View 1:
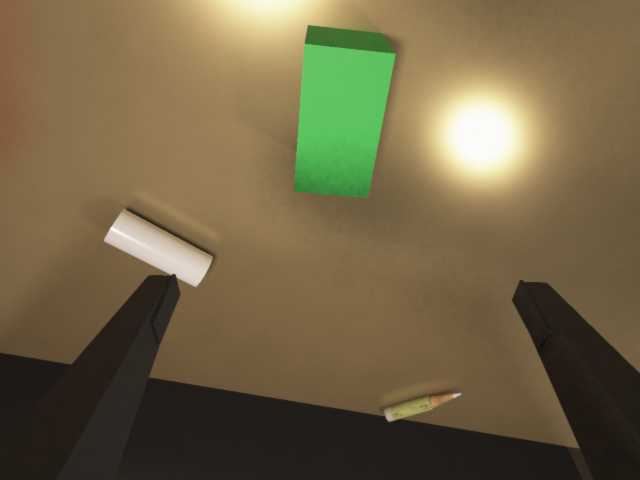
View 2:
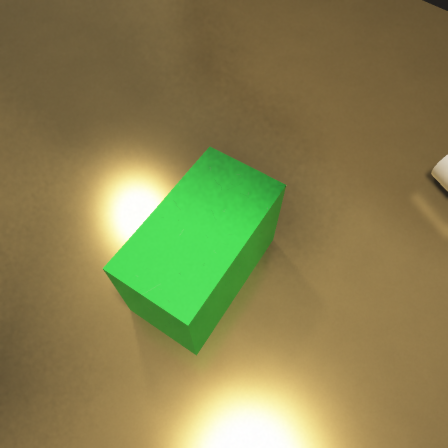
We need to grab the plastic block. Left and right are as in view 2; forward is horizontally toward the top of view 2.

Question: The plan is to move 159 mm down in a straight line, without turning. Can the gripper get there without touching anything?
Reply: Yes
